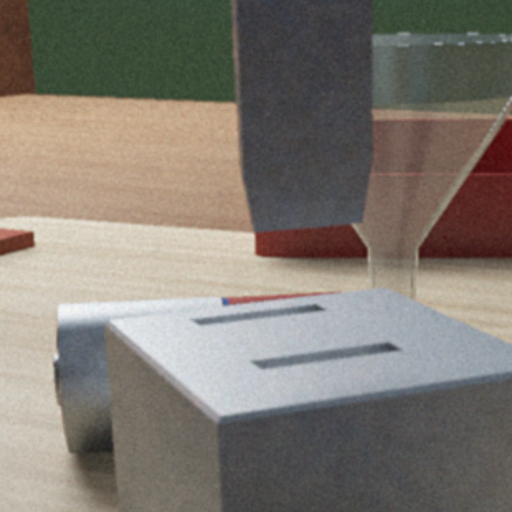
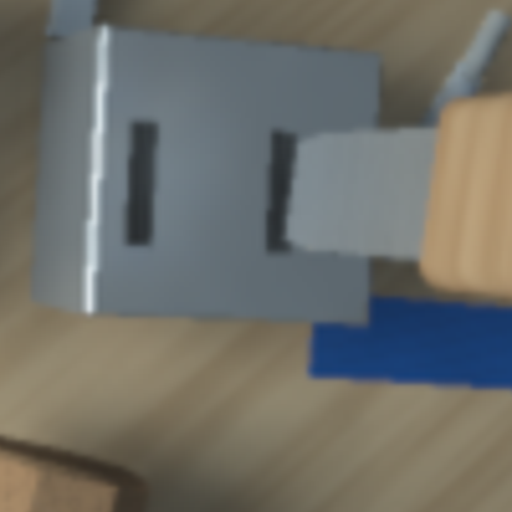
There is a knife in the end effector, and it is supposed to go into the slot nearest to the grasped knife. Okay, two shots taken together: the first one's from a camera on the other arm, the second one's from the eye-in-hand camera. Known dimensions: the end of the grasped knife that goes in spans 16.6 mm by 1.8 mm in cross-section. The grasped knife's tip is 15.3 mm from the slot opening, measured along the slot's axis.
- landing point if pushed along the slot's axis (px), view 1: (310,346)
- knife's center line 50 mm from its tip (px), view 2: (476,195)
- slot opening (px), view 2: (281,192)
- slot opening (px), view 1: (327,355)

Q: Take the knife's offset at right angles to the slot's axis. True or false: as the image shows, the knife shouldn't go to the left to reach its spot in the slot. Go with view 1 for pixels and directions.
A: True

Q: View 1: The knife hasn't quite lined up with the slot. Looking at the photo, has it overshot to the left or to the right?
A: It has overshot to the left.
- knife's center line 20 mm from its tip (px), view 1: (304,59)
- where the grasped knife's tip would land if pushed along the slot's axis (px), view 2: (253,191)

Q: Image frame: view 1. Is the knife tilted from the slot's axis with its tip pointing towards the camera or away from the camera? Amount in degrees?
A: away, 1 deg

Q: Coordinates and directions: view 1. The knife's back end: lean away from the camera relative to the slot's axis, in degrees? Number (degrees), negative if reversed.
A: -1

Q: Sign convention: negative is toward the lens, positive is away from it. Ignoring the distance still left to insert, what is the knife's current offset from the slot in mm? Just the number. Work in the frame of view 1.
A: 4.4

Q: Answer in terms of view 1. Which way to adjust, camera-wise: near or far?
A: Near.
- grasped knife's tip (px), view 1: (308,227)

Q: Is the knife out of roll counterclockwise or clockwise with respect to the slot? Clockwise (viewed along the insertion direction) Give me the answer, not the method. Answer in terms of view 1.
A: clockwise
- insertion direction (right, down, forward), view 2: [-0.34, -0.01, 0.94]
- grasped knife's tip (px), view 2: (294,191)
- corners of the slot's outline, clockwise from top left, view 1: (248,360), (388,341), (404,350), (261,370)
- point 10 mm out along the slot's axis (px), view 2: (308,192)
